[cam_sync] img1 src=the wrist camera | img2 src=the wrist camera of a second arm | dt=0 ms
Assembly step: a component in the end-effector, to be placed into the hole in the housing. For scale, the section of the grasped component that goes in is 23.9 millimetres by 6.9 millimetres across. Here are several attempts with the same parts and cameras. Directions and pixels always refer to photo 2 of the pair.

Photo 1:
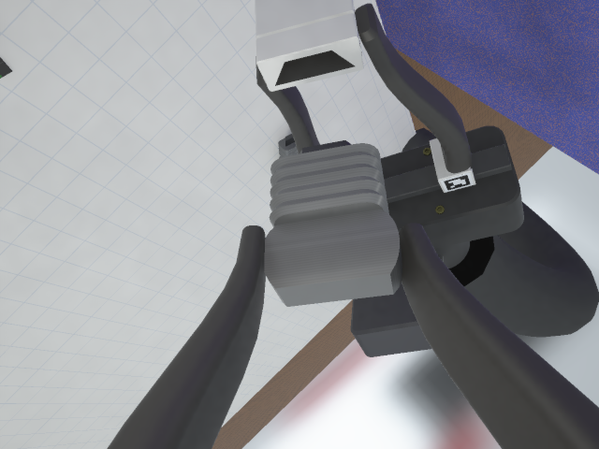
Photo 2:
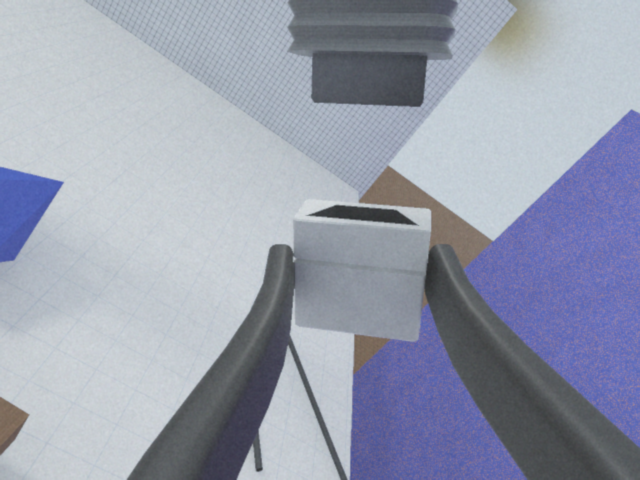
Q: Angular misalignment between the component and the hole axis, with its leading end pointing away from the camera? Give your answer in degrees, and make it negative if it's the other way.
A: -9
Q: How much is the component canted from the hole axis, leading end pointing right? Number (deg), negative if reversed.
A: -1
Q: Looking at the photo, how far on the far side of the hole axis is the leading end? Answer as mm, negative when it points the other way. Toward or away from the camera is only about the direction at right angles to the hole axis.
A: -8.5
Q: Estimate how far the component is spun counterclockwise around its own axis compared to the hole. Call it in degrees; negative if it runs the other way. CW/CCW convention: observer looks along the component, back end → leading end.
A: -2
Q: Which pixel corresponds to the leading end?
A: (367, 104)

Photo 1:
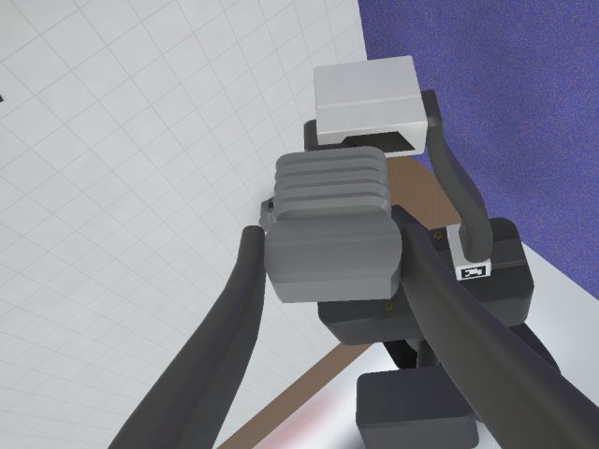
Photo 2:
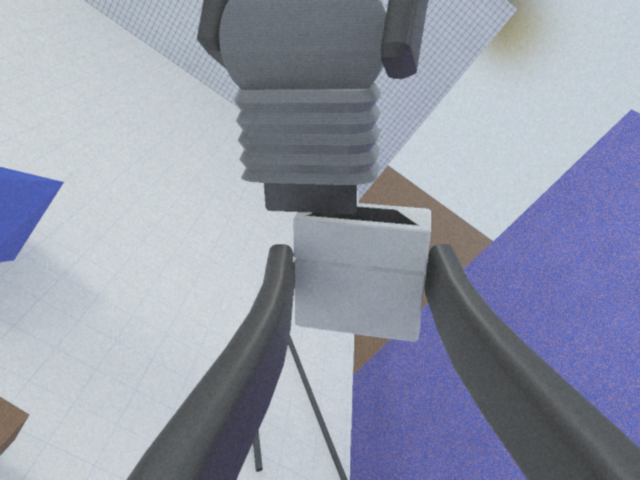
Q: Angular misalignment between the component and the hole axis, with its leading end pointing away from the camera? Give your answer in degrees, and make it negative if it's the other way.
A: -2
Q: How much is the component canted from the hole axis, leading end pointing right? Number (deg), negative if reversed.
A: 2
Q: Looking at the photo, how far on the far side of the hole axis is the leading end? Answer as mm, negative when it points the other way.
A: 1.5
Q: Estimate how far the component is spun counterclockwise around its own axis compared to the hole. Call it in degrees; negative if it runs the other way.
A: 1
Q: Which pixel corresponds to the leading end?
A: (313, 208)

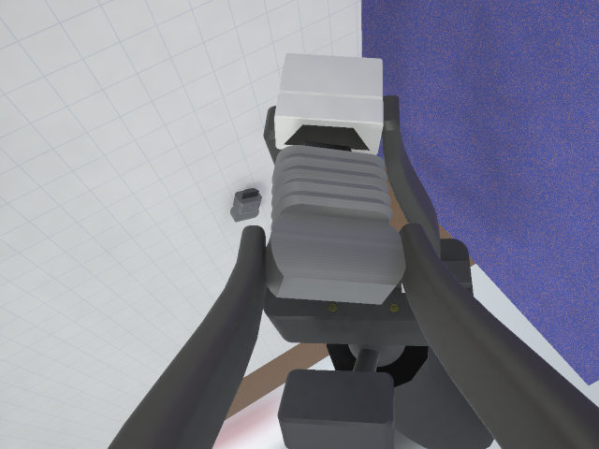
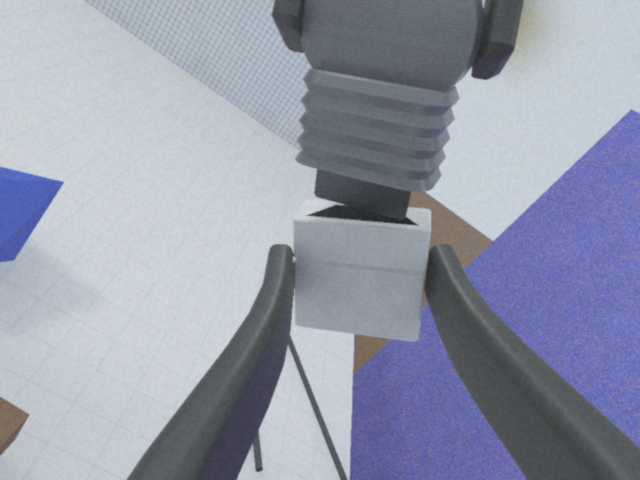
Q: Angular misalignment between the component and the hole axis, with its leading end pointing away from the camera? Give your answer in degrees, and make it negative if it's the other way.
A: 0
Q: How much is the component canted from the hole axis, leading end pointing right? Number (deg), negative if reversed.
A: -6
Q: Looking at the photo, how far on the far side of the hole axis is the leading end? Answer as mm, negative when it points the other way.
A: -2.6
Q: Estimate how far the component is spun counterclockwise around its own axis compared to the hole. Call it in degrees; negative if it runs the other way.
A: -11
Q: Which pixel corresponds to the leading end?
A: (362, 204)
